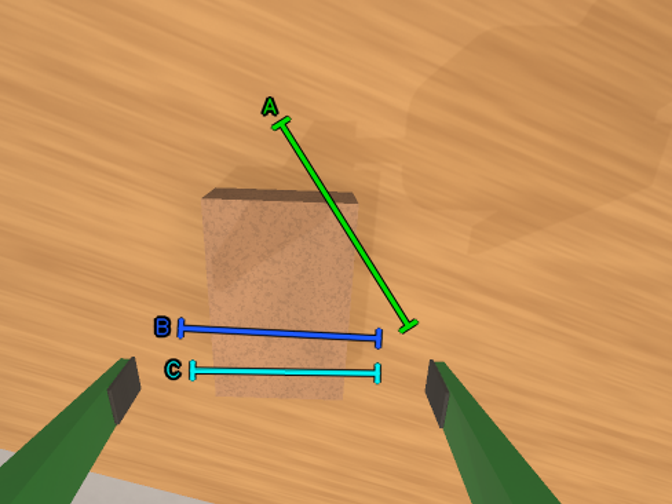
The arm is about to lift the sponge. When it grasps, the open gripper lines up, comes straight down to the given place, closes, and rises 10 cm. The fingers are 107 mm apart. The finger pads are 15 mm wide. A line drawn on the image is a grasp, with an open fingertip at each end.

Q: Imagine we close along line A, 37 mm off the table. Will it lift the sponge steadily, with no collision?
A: No.
